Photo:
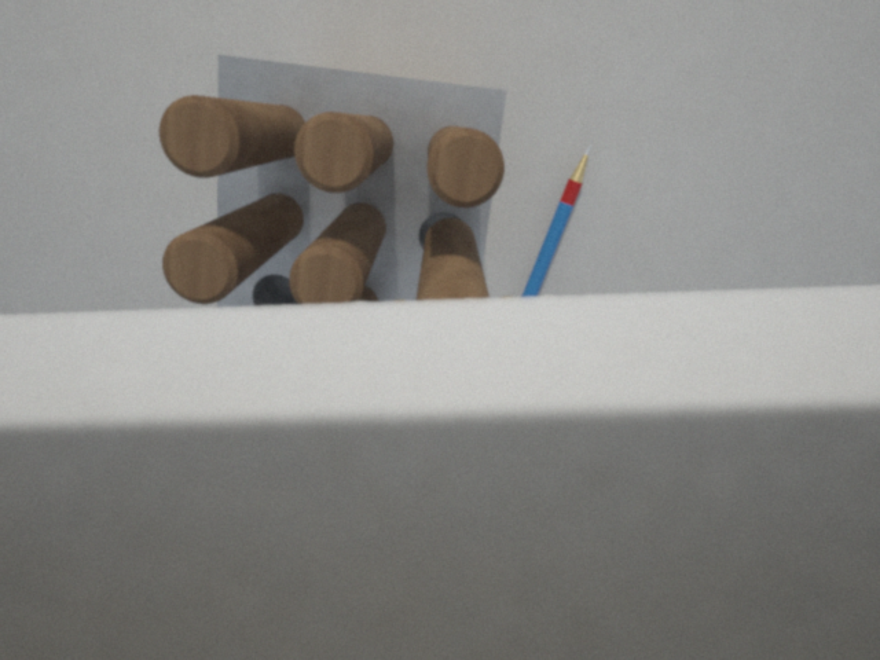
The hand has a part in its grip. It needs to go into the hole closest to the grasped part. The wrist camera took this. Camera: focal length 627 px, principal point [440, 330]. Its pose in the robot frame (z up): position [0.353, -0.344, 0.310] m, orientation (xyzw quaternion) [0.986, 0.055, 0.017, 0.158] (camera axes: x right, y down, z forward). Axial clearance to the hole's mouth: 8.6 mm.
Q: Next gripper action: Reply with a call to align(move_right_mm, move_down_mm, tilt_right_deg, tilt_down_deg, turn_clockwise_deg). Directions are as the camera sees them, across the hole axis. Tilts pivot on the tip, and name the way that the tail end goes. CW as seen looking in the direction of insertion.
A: align(-1.8, -0.1, 1, -1, 0)
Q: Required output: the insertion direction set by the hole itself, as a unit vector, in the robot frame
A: [0.00, 0.00, -1.00]
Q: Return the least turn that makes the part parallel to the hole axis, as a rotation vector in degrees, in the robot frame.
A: [-1, 1, 0]
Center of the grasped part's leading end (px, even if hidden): [450, 242]
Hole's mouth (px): [443, 236]
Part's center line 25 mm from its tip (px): [451, 262]
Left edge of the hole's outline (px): [418, 236]
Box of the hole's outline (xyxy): [418, 211, 467, 260]
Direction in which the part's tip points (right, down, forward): [0.01, -0.33, 0.94]
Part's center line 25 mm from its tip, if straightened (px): [453, 261]
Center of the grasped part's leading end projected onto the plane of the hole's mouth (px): [449, 236]
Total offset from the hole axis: 1.8 mm
